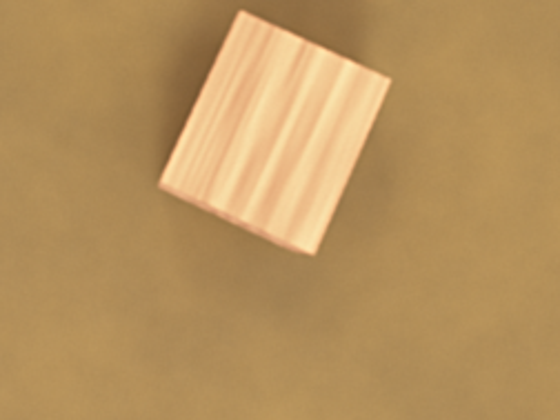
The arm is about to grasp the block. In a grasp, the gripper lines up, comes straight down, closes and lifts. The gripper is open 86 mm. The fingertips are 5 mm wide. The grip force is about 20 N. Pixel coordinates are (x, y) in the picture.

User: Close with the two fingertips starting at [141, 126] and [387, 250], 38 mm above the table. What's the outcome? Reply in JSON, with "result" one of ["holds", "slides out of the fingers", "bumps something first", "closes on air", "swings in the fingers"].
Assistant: {"result": "holds"}
